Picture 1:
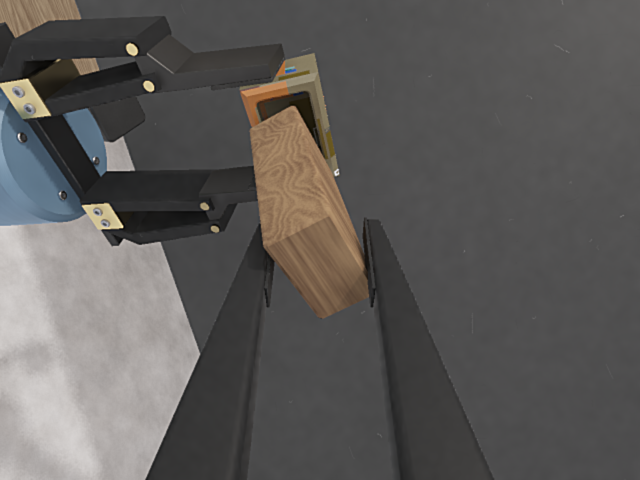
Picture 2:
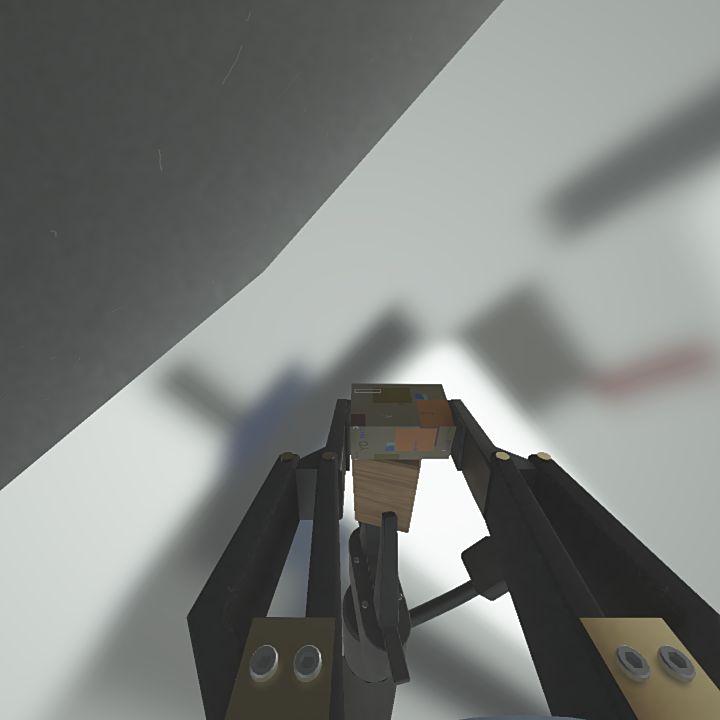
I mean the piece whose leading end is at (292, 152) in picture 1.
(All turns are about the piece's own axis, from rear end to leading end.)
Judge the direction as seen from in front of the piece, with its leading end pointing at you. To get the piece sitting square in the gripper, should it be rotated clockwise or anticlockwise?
anticlockwise
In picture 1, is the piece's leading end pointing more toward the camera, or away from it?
away
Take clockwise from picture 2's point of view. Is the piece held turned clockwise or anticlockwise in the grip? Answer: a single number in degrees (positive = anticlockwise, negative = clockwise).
-26.0
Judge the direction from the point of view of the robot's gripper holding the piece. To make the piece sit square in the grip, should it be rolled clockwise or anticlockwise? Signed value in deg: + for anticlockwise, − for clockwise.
-26.0
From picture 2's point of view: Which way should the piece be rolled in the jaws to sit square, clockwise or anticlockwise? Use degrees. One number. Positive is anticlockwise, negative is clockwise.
26.0
